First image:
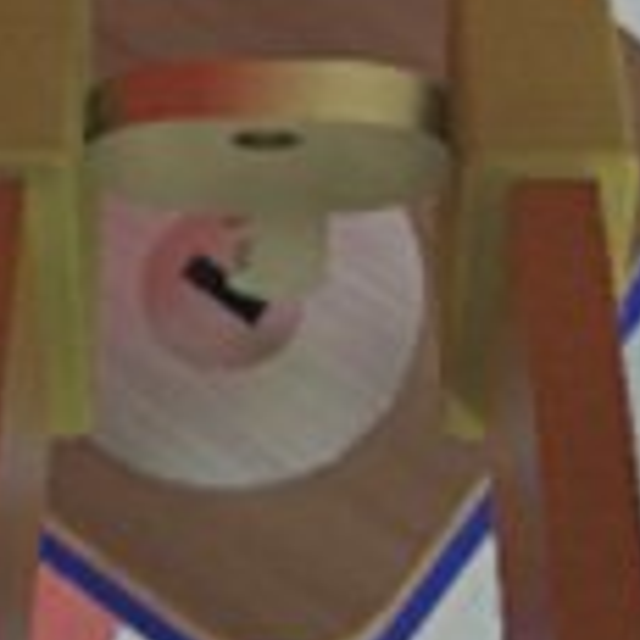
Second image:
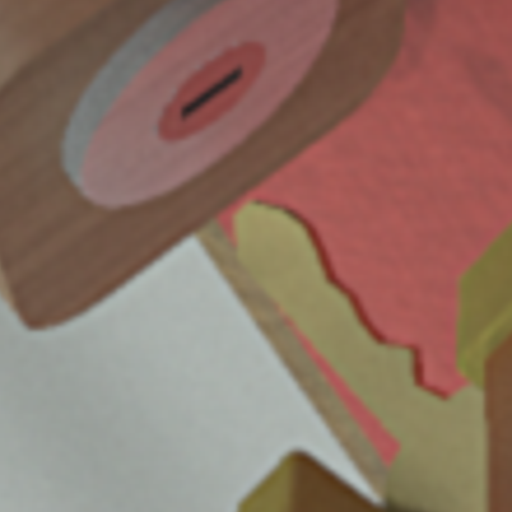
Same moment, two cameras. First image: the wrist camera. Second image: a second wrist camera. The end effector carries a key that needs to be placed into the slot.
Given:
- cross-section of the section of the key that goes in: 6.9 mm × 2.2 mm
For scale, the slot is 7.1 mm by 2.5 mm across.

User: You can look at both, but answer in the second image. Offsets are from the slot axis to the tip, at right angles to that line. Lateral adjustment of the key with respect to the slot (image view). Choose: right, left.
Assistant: Right

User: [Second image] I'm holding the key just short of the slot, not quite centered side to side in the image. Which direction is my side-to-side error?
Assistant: Leftward.

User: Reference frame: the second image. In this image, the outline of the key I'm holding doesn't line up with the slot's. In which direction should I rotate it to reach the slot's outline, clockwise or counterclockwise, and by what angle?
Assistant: Clockwise, 36°.
